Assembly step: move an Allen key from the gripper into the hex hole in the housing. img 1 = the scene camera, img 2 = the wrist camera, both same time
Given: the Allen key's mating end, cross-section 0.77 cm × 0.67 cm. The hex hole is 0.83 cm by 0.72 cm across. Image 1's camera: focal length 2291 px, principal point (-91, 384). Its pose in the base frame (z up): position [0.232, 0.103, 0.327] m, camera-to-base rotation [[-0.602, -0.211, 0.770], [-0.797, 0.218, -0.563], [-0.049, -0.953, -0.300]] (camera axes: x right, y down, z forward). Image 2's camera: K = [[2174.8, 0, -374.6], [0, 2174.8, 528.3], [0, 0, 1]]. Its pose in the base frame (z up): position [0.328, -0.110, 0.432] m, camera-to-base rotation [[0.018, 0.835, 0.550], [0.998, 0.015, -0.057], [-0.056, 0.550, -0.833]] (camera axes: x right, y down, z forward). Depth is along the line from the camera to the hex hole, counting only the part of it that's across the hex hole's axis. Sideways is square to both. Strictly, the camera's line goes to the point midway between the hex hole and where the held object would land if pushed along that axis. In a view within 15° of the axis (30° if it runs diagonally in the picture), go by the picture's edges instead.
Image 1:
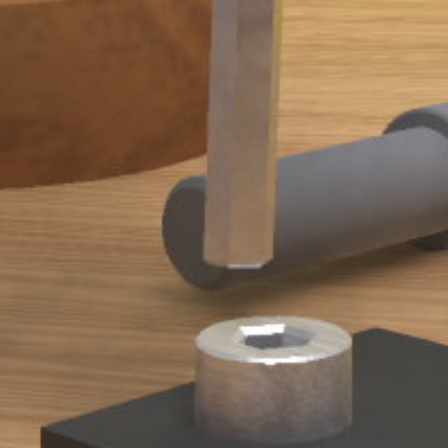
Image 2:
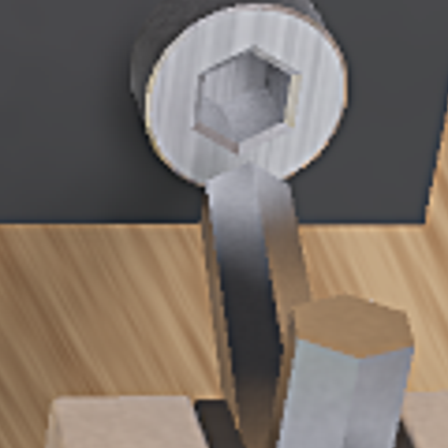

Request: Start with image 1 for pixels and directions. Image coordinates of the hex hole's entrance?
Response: (273, 336)
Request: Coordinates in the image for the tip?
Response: (237, 263)
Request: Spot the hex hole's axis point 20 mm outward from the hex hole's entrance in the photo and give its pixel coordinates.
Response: (272, 154)
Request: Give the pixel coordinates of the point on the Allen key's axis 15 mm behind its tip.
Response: (243, 125)
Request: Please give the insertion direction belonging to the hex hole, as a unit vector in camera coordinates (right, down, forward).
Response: [0.05, 0.95, 0.30]
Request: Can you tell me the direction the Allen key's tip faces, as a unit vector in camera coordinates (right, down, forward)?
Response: [-0.01, 0.98, 0.21]
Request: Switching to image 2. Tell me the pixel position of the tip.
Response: (244, 201)
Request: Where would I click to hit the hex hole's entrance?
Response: (246, 101)
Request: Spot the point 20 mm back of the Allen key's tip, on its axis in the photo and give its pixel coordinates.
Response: (263, 321)
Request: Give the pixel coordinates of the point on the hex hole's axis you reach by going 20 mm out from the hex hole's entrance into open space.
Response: (293, 202)
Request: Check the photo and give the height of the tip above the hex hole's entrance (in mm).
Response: 7.0
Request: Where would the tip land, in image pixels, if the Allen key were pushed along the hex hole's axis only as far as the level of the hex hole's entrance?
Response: (229, 166)
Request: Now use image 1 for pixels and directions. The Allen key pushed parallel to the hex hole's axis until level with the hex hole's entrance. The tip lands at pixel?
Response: (238, 324)
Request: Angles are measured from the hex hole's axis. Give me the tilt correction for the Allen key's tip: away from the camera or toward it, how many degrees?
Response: Away from the camera, 5.6°
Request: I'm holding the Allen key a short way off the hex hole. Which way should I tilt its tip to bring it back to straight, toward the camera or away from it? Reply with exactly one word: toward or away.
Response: away
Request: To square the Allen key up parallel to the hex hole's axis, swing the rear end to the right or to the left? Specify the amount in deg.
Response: 2.4 degrees left
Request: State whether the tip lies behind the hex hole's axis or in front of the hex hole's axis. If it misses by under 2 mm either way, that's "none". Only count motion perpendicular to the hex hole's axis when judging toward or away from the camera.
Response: Behind
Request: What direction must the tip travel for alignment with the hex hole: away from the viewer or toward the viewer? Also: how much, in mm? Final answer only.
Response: 4.6 mm toward
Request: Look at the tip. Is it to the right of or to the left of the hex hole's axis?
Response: Left
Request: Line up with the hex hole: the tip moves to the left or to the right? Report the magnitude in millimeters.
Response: 3.8 mm right
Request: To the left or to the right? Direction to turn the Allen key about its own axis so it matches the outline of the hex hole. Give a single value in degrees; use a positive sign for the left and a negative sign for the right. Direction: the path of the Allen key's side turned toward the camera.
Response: 0.0
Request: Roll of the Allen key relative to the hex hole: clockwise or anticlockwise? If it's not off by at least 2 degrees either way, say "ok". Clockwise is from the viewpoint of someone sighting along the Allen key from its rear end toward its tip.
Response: ok
